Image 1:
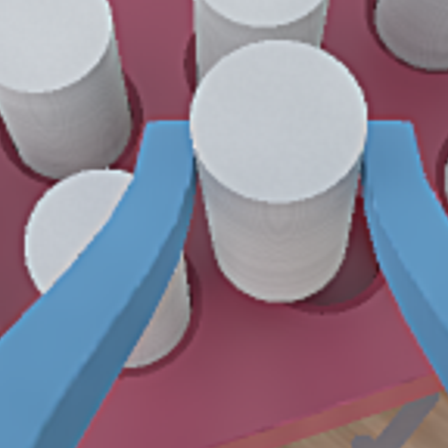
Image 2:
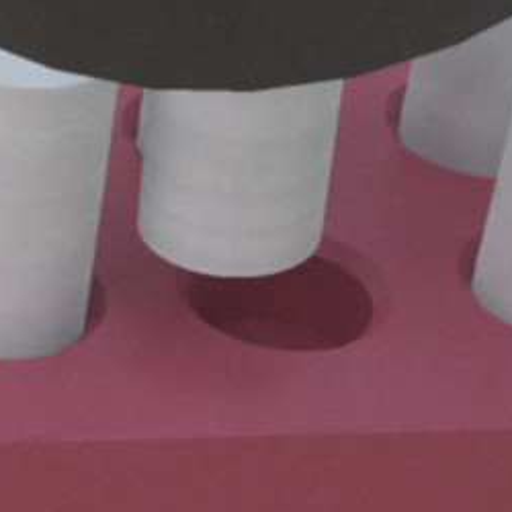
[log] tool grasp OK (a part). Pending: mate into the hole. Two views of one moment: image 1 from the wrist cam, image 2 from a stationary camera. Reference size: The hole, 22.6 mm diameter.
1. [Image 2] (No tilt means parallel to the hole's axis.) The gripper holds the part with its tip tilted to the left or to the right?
The tip is tilted to the right.
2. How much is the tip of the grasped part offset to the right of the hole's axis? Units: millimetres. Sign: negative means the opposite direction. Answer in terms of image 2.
-8
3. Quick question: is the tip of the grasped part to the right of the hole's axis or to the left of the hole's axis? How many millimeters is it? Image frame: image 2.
8 mm left
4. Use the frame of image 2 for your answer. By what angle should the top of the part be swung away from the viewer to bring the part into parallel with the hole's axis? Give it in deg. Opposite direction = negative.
-1
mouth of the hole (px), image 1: (322, 239)
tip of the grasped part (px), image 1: (279, 237)
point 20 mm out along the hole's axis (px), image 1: (332, 204)
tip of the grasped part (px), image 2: (228, 226)
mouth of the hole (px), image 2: (283, 286)
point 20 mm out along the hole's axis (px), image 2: (309, 151)
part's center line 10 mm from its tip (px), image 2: (236, 156)
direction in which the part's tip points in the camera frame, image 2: [0.05, 0.78, 0.62]
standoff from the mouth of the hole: 9 mm
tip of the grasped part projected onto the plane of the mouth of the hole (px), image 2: (218, 286)
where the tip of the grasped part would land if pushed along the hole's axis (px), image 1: (277, 252)
